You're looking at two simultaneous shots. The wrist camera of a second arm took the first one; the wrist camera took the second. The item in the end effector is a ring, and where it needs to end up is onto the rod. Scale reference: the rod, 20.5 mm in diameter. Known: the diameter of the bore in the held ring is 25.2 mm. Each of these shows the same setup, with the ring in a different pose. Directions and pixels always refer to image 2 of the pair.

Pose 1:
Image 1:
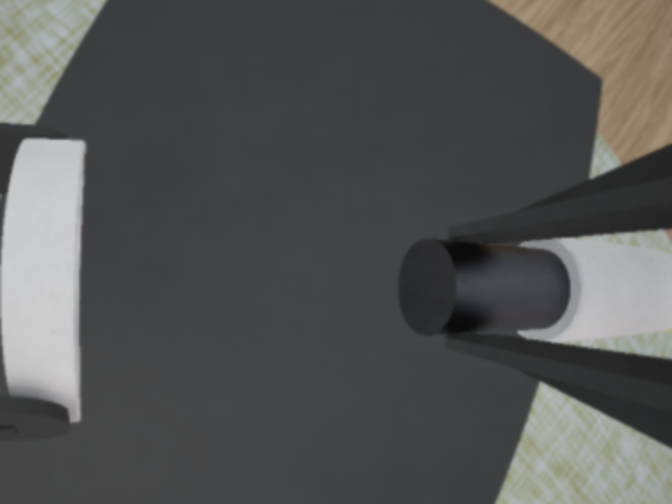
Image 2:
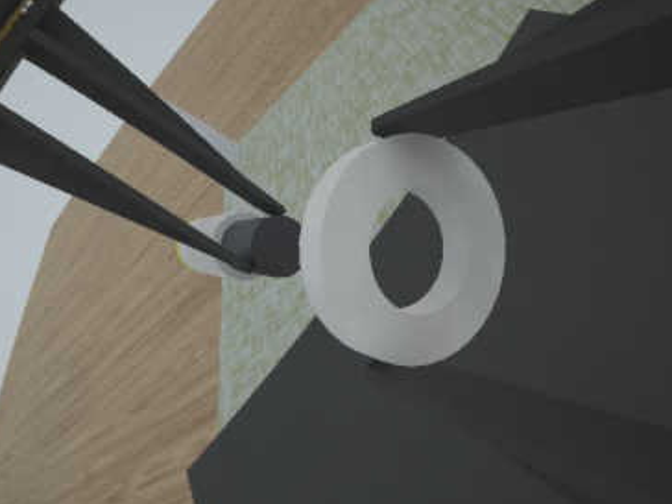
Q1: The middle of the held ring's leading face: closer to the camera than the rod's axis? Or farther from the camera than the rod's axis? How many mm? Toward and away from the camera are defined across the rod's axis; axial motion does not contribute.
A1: 0.0 mm
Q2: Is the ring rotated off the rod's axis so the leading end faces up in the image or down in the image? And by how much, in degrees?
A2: 0 degrees
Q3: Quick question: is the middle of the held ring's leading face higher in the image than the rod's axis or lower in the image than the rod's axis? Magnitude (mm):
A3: 0.0 mm
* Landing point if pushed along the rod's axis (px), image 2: [280, 246]

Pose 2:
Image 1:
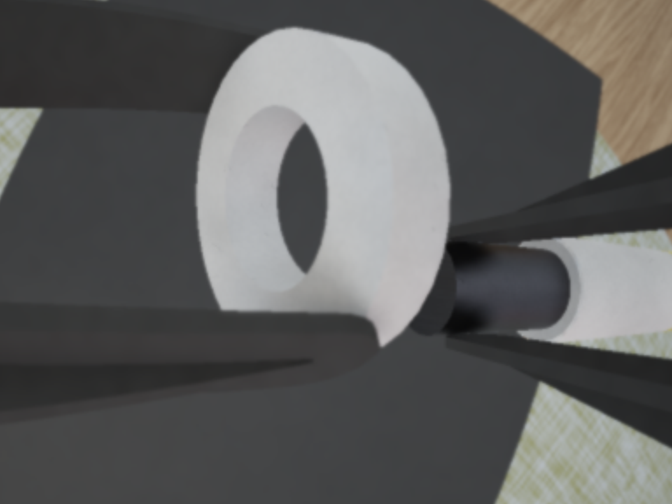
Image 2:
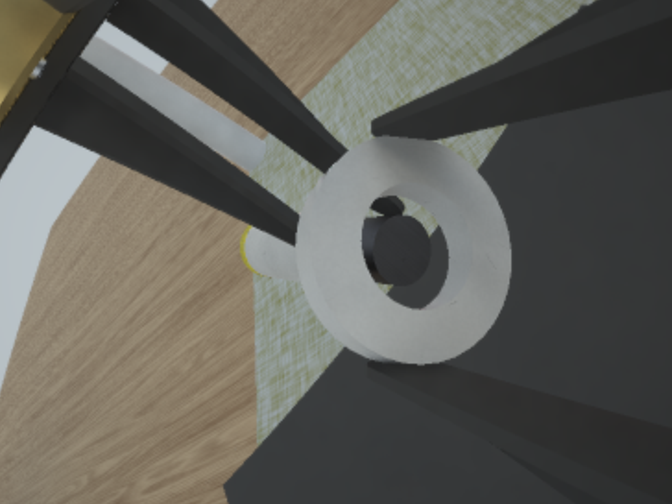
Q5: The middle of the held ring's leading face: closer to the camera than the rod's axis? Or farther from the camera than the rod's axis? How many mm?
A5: Closer, 24.6 mm
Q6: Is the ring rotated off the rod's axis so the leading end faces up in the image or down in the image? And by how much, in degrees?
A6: Down, 11 degrees
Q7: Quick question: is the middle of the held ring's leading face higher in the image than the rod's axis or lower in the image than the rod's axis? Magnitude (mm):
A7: Lower, 0.8 mm
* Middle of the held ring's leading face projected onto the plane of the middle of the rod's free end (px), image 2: [327, 251]

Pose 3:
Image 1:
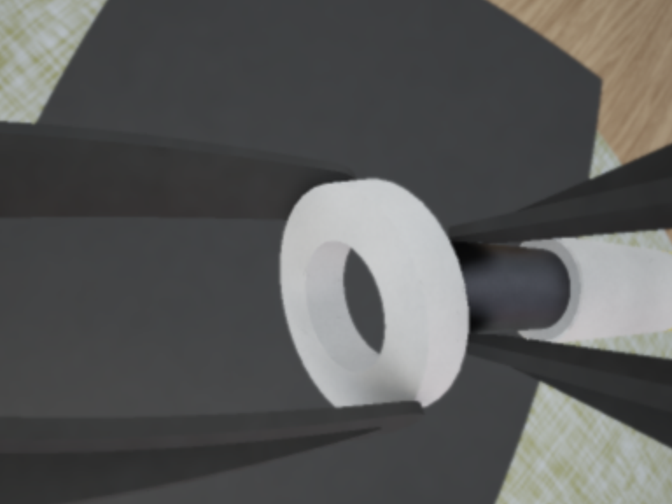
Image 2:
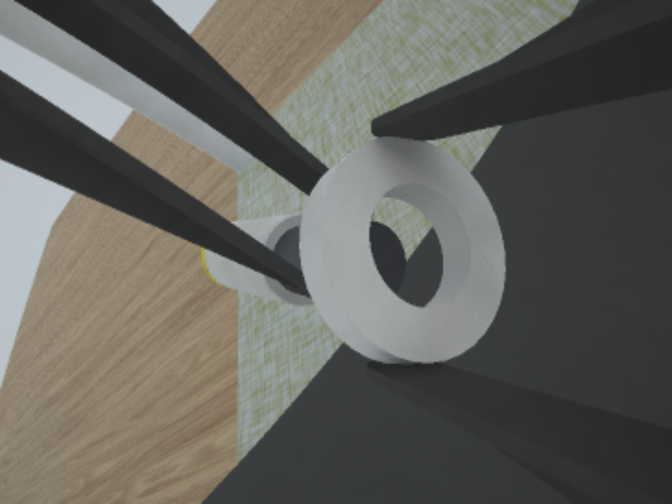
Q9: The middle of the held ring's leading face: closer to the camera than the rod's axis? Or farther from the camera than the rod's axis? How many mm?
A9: Closer, 0.6 mm
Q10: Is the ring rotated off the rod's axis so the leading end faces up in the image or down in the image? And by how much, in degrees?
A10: Down, 14 degrees
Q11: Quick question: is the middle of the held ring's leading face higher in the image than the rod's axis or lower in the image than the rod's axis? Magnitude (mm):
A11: Higher, 2.6 mm
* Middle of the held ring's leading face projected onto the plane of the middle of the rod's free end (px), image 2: [368, 253]

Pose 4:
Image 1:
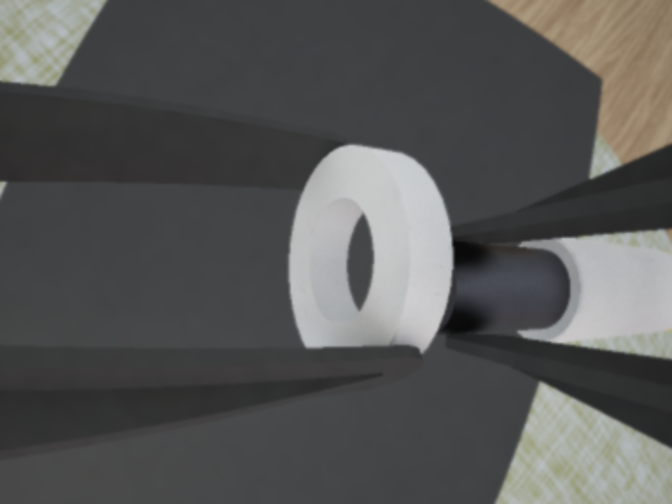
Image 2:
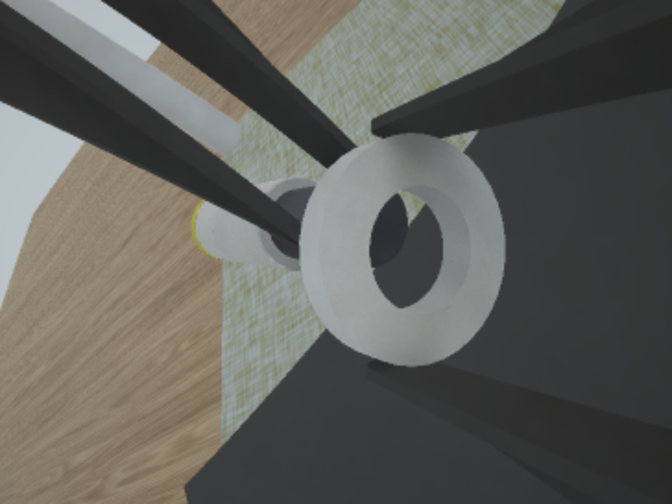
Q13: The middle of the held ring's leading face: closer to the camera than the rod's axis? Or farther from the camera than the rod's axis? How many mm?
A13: Farther, 0.2 mm
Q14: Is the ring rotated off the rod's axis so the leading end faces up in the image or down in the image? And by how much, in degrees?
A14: Down, 1 degree
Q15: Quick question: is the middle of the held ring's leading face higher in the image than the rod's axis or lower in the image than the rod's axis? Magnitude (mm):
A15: Lower, 5.8 mm
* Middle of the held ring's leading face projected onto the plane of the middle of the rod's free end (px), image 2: [372, 247]

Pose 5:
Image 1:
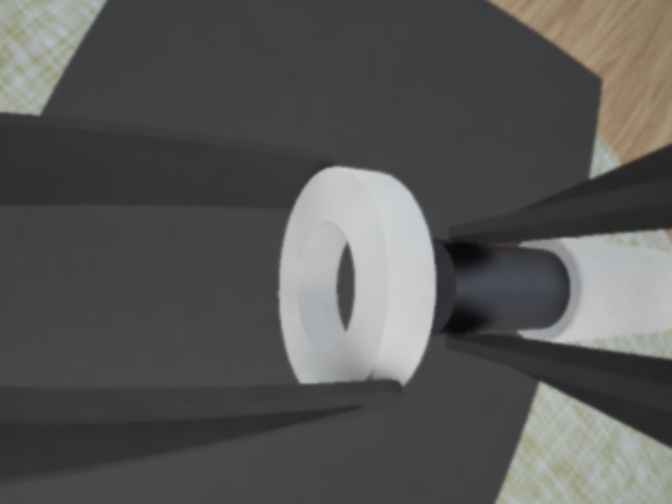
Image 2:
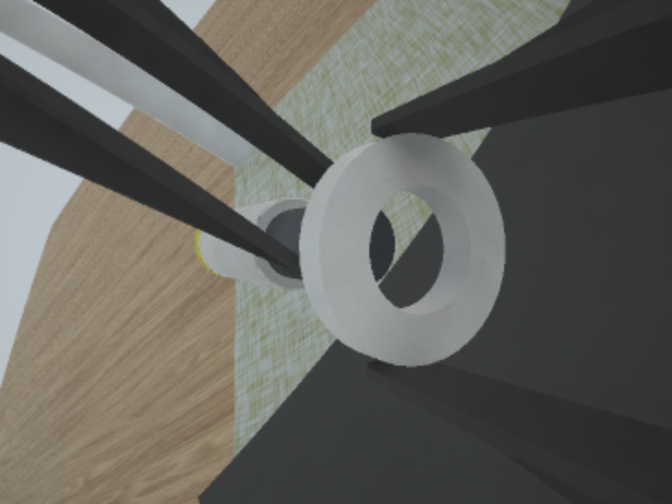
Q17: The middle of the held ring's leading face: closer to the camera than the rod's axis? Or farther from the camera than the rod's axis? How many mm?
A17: Farther, 1.9 mm
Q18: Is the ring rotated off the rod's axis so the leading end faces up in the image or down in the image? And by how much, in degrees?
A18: 0 degrees
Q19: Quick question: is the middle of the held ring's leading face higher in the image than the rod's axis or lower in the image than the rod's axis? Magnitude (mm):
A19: Lower, 0.9 mm
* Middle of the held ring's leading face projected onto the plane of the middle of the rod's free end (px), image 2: [365, 248]

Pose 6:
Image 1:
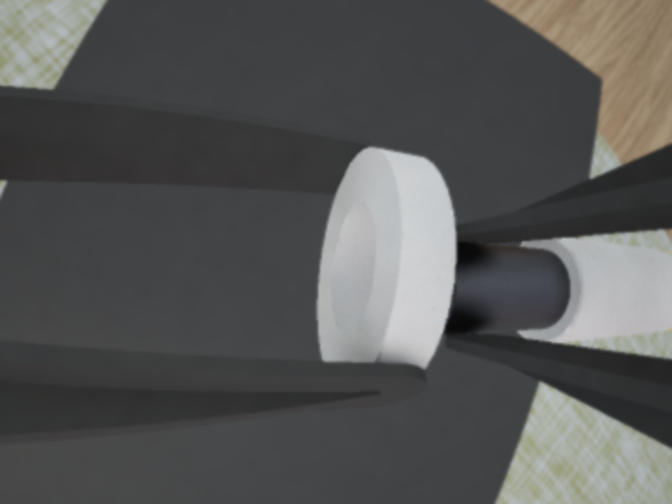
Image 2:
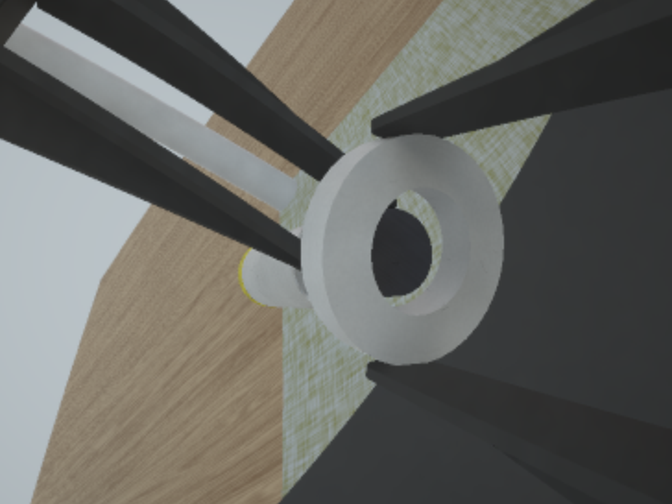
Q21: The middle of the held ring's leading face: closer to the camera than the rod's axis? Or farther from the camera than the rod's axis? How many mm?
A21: Closer, 4.9 mm
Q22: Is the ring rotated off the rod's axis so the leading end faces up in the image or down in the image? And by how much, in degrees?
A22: Up, 11 degrees
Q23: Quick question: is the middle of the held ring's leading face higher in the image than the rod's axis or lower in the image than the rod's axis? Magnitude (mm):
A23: Higher, 0.9 mm
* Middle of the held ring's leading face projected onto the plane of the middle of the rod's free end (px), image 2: [376, 251]
